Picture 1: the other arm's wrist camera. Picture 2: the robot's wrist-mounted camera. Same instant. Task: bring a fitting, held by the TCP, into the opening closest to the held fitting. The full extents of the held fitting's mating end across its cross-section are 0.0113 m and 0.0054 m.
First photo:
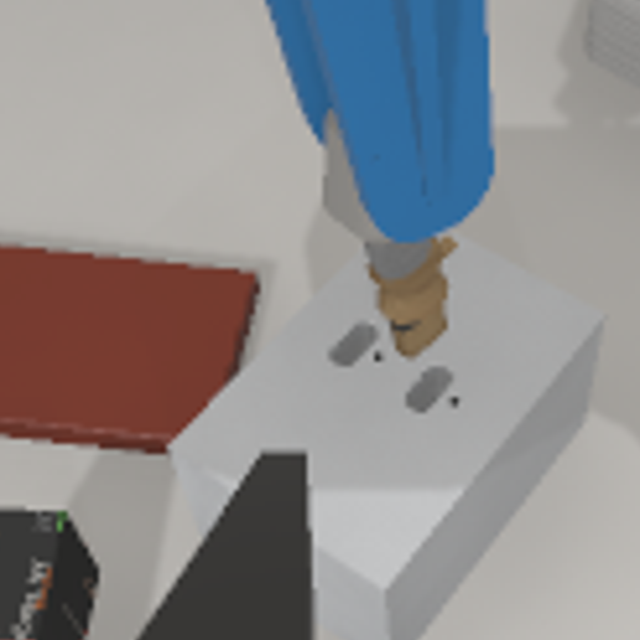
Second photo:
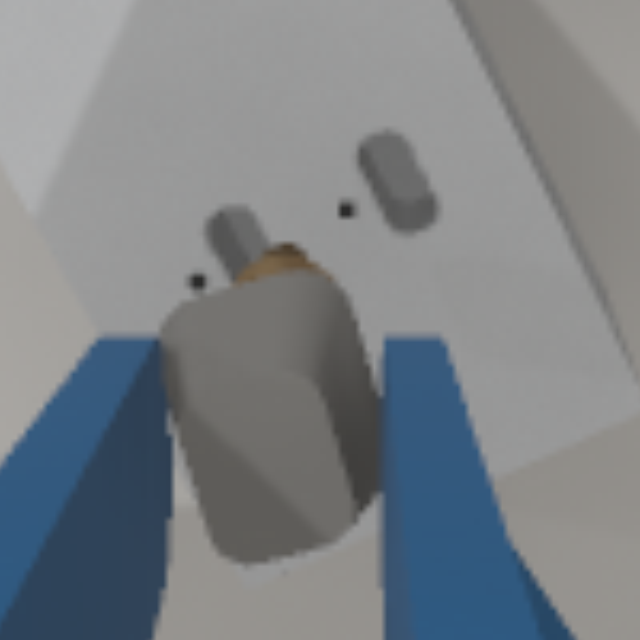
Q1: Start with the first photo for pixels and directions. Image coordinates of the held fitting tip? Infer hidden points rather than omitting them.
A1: [421, 337]

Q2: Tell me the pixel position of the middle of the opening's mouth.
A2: [428, 387]

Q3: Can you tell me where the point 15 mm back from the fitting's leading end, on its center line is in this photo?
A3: [412, 291]

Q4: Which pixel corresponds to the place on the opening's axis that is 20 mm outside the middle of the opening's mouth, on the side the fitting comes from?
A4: [428, 327]

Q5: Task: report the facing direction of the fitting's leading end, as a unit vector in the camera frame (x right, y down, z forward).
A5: [0.08, 0.50, 0.86]

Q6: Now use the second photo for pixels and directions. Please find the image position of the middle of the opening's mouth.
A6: [246, 258]

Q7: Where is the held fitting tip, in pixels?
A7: [292, 295]

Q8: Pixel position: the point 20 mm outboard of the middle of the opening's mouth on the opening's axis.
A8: [229, 315]

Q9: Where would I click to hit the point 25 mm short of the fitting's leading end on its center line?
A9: [283, 352]

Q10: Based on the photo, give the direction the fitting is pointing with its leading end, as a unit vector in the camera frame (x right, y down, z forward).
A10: [0.00, -0.22, 0.98]

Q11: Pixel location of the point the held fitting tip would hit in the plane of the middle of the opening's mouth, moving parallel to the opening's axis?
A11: [297, 270]

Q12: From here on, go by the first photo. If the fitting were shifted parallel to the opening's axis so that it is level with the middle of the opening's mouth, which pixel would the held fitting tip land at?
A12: [422, 363]

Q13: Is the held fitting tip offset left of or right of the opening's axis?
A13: left

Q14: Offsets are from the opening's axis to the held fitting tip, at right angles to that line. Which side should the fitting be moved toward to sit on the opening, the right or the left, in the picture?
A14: right

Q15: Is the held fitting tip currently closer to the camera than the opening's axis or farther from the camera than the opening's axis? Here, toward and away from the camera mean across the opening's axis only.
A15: farther

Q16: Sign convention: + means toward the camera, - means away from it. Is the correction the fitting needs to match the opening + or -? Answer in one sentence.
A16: The correction is +.

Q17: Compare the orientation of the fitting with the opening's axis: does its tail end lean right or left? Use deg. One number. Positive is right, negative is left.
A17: -6

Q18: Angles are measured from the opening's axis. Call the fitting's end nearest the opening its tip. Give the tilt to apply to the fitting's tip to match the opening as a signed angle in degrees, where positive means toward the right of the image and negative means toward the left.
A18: -6°

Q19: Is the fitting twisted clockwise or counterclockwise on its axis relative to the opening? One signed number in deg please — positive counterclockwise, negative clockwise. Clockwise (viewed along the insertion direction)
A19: -11

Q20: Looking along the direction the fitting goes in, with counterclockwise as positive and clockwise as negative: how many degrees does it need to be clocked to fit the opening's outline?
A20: 11°

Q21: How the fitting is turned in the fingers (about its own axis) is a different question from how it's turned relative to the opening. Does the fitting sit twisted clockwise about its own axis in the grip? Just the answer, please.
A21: no
